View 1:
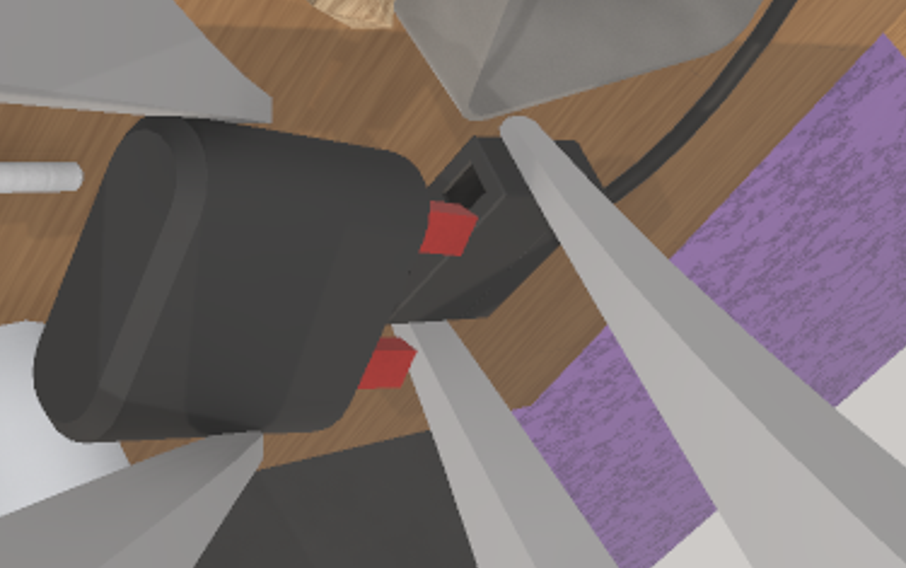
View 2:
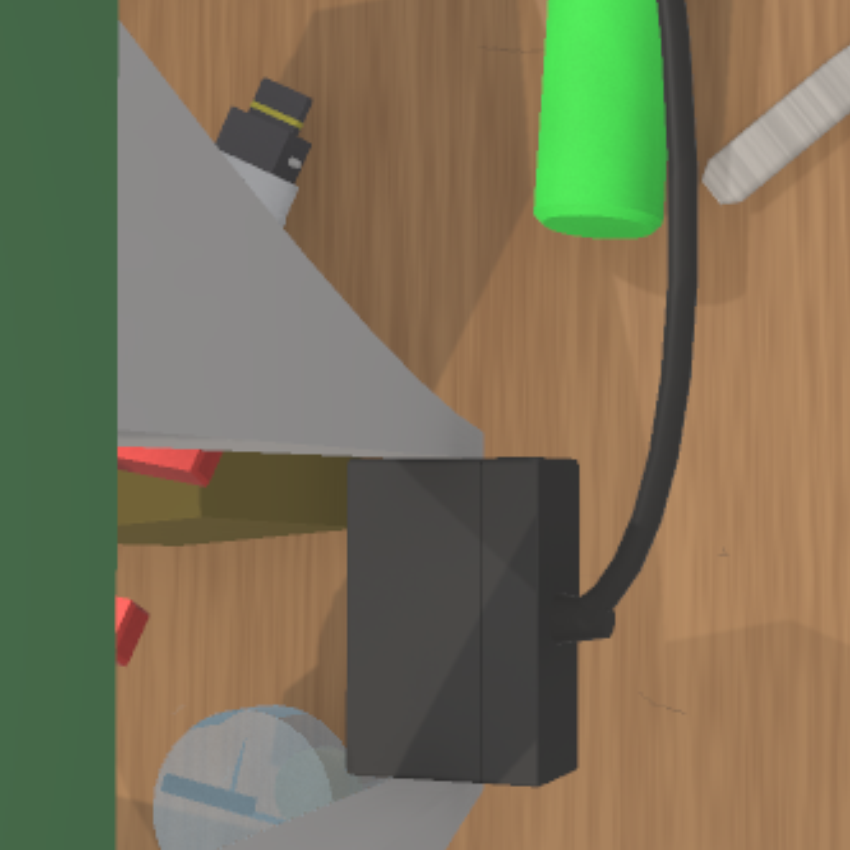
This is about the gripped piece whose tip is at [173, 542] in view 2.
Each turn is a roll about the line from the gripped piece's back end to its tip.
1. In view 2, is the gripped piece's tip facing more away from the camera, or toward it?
toward

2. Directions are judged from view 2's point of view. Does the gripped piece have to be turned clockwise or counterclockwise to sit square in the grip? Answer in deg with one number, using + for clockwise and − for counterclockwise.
25

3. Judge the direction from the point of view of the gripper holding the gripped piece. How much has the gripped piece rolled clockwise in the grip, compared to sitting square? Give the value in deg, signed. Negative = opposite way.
25

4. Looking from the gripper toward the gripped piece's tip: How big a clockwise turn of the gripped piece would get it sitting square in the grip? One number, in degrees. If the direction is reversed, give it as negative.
-25

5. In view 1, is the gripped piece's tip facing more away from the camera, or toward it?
away
